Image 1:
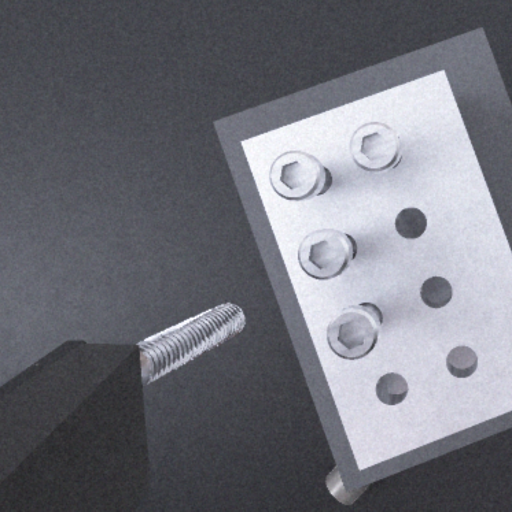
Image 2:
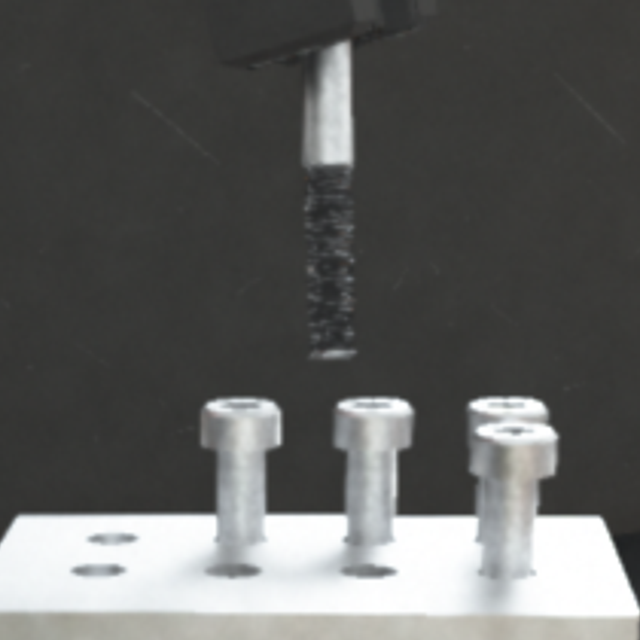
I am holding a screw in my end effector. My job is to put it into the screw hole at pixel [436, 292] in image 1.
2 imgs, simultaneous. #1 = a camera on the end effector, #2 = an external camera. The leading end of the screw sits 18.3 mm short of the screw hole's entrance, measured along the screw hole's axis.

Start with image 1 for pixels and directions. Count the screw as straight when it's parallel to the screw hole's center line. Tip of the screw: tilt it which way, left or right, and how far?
12° to the left
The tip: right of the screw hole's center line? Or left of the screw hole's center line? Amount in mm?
Left, 34.9 mm
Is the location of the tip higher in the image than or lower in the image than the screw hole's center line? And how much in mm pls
Lower, 1.9 mm
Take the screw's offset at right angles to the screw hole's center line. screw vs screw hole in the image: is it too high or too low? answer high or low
low
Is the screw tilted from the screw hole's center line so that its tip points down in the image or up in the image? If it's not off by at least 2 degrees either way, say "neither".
Up
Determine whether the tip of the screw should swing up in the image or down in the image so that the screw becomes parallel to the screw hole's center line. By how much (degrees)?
Down, 7 degrees
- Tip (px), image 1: (230, 319)
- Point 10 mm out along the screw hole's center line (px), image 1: (433, 299)
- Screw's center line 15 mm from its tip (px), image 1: (170, 349)
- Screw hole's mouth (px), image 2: (233, 570)
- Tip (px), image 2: (332, 357)
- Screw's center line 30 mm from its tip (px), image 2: (326, 99)
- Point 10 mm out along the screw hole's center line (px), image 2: (233, 482)
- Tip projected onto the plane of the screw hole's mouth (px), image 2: (329, 506)
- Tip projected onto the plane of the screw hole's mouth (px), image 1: (266, 302)
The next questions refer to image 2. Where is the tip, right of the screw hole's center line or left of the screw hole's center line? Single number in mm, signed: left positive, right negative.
-11.4
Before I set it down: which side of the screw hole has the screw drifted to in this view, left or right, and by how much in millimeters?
Right, 11.4 millimeters
